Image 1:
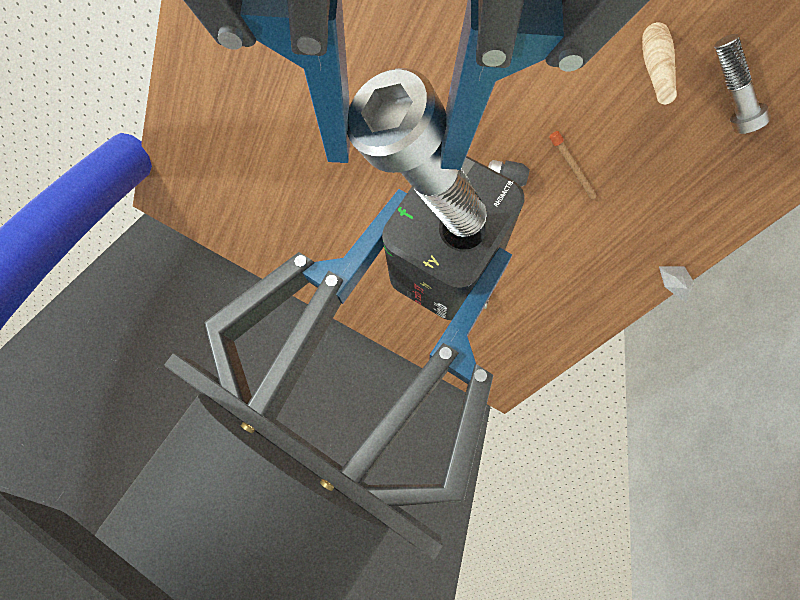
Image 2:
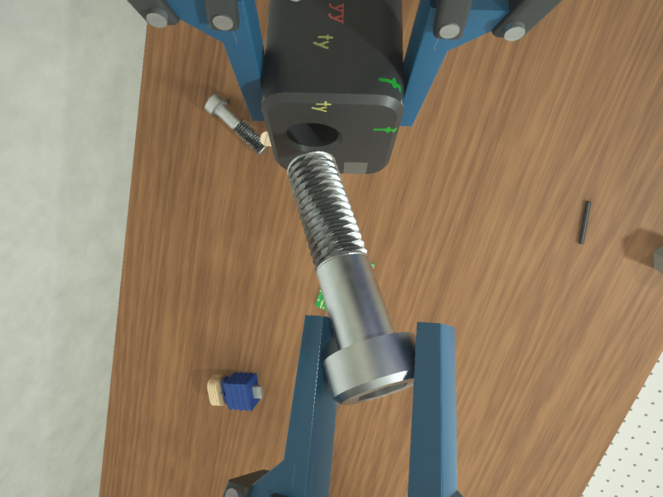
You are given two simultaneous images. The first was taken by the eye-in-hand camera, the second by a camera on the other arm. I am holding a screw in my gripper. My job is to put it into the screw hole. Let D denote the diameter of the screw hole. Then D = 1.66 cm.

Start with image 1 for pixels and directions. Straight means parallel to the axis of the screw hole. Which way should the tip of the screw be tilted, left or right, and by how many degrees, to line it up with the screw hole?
Left, 20 degrees
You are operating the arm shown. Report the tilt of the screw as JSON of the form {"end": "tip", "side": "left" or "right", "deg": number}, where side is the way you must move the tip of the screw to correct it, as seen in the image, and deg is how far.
{"end": "tip", "side": "left", "deg": 20}
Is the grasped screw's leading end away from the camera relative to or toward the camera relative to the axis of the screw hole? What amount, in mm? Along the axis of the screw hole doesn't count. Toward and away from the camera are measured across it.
0.1 mm away
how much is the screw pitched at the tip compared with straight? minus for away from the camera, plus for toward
-5°
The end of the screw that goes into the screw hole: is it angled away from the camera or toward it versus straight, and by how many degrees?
Away from the camera, 5°
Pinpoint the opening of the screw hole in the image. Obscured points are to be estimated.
[464, 228]
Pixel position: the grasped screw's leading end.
[466, 217]
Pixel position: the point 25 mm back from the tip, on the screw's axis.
[445, 188]
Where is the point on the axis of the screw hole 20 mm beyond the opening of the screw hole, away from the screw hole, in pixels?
[468, 204]
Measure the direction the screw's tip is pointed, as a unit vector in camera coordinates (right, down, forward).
[0.39, 0.25, 0.89]
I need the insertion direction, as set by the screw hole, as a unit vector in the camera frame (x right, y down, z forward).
[0.04, 0.28, 0.96]
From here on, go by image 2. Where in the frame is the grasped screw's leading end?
[310, 165]
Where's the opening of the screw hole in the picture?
[312, 138]
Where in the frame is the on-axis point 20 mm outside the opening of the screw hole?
[309, 197]
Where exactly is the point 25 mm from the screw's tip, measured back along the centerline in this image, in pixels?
[332, 232]
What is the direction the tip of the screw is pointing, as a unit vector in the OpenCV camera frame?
[-0.27, -0.86, 0.43]
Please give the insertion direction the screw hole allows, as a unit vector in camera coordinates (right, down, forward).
[0.03, -0.97, 0.25]
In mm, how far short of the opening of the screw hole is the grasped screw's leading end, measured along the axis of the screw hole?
9.4 mm
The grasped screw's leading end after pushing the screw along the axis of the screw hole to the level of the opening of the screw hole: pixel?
[311, 138]
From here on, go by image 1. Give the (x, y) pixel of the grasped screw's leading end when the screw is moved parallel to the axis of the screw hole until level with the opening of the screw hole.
[464, 227]
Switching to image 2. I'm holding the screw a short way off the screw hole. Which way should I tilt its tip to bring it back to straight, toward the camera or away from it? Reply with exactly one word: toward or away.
toward
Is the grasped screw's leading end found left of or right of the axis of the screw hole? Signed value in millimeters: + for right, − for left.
-0.1
